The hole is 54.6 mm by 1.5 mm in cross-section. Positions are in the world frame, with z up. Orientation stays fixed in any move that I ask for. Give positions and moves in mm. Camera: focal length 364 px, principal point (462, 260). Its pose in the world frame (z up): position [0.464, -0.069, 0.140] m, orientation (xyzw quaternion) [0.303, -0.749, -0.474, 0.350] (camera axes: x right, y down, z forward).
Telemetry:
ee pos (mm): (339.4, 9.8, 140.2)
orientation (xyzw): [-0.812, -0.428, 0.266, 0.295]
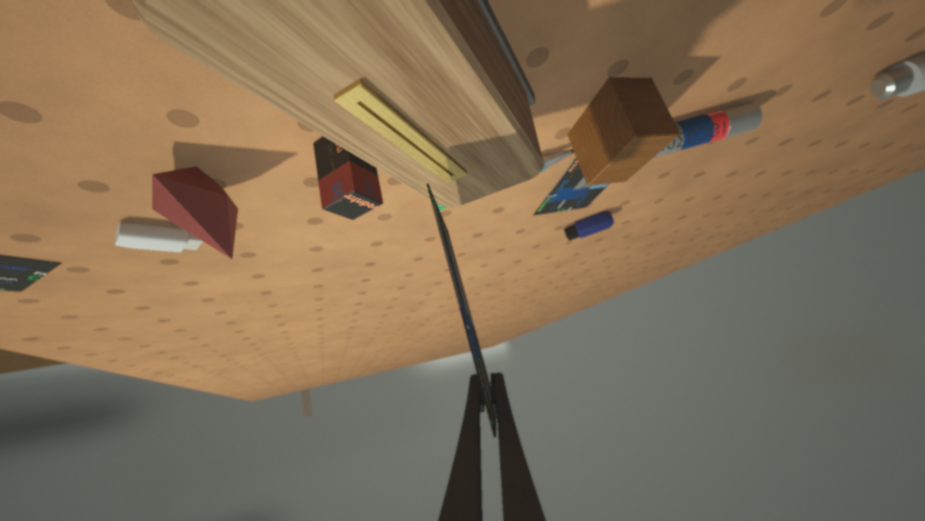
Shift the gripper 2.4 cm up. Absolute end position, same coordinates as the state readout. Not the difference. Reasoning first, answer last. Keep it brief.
Now at (339.4, 9.8, 140.2)
Move by (0.0, 0.0, 24.0)
x: 339.4 + 0.0 = 339.4
y: 9.8 + 0.0 = 9.8
z: 140.2 + 24.0 = 164.2
Answer: (339.4, 9.8, 164.2)
